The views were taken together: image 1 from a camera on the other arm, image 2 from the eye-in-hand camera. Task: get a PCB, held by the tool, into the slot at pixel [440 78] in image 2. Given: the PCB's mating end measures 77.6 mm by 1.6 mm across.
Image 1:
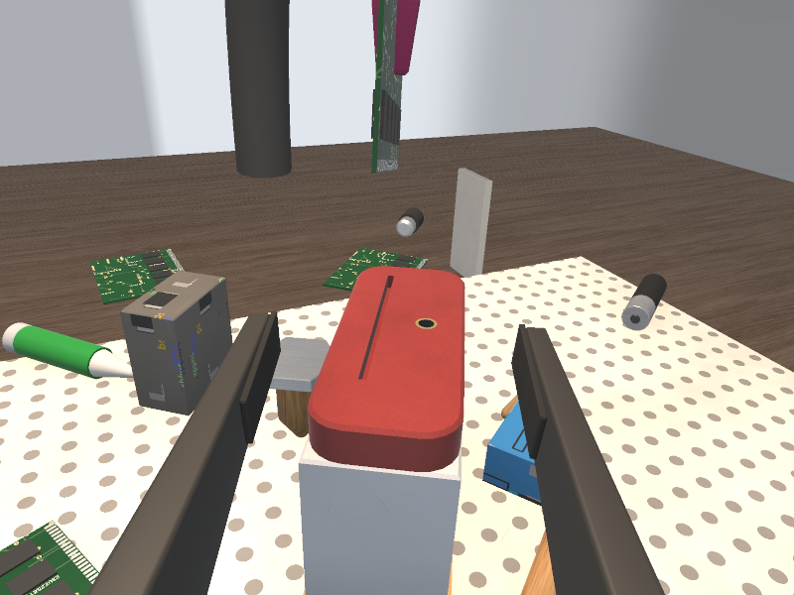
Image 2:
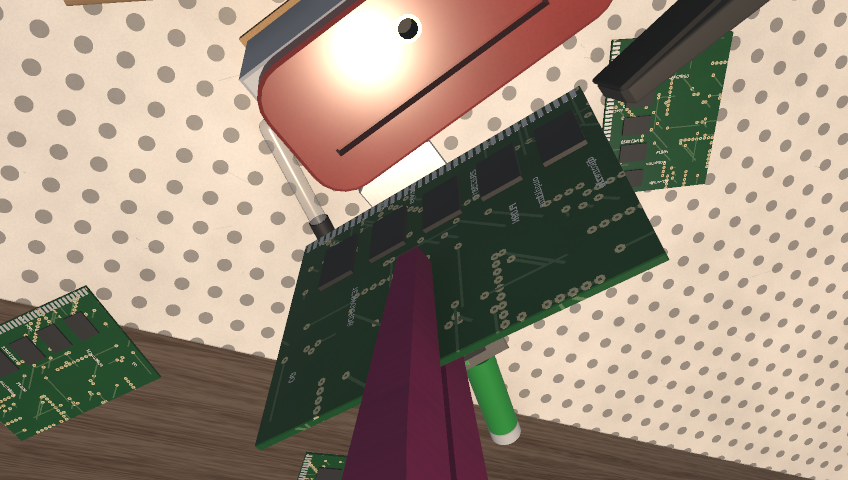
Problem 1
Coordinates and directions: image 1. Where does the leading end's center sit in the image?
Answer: (386, 171)

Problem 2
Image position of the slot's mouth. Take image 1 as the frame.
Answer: (379, 319)

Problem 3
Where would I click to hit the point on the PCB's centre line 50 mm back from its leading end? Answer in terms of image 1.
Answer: (394, 22)

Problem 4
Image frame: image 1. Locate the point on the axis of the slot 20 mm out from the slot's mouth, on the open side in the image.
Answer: (380, 271)

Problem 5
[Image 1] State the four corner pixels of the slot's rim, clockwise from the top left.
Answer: (387, 276), (394, 276), (366, 378), (358, 377)

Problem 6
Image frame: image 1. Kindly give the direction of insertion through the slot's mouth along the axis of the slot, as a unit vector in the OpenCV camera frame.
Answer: [-0.04, 0.89, 0.46]

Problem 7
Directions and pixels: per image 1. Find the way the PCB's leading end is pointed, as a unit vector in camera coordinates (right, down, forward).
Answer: [-0.06, 0.97, 0.23]

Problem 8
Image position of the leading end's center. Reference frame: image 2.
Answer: (433, 174)

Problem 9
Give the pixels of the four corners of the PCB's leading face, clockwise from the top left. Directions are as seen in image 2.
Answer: (310, 242), (572, 89), (575, 94), (314, 246)

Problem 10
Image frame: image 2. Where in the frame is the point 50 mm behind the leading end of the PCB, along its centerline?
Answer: (436, 316)

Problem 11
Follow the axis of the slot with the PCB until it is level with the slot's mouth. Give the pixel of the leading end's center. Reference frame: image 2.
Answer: (397, 113)

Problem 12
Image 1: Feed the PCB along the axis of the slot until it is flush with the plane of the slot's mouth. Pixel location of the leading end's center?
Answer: (382, 298)

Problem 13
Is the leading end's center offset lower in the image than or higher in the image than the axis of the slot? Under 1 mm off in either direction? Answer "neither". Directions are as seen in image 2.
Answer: lower

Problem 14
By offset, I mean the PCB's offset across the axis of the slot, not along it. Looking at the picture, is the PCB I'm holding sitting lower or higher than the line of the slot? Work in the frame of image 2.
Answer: lower

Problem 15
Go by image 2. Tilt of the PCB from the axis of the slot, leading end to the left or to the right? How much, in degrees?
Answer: right, 11°

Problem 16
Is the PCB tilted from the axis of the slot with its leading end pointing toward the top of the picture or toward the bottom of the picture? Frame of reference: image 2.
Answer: up

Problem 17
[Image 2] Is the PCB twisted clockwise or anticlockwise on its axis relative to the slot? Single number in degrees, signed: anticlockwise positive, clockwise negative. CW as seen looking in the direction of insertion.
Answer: +1

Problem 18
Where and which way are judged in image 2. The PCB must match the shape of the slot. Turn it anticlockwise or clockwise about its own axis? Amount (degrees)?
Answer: clockwise, 1°
